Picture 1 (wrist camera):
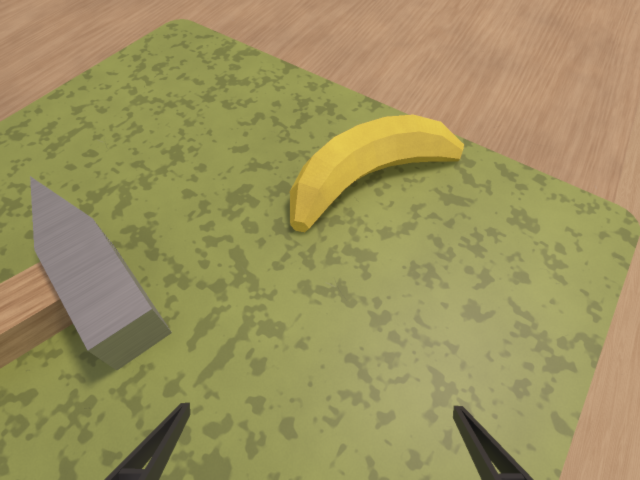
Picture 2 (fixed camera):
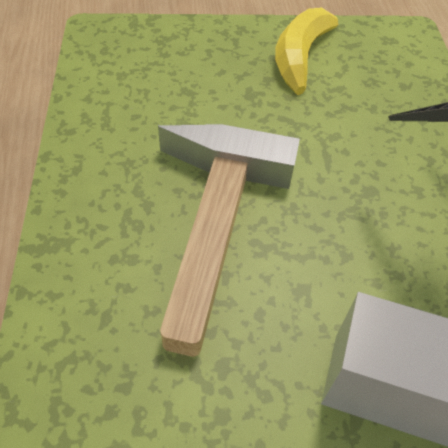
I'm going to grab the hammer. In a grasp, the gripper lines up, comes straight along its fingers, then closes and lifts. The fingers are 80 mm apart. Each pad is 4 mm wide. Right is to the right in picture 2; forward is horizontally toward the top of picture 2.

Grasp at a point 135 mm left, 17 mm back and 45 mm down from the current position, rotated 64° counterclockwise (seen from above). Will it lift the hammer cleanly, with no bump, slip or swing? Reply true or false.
false
